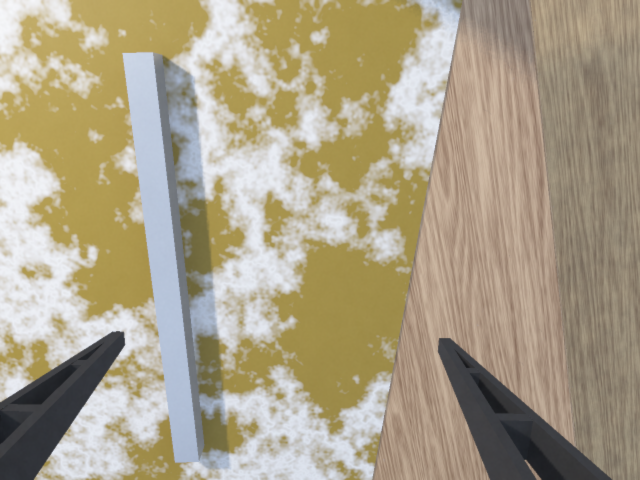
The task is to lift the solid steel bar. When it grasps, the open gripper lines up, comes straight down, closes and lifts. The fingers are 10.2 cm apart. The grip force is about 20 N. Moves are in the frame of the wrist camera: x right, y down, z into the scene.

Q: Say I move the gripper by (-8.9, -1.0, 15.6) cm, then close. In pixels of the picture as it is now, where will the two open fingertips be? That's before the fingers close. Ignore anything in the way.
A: (80, 274) and (241, 278)

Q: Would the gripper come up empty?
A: No.
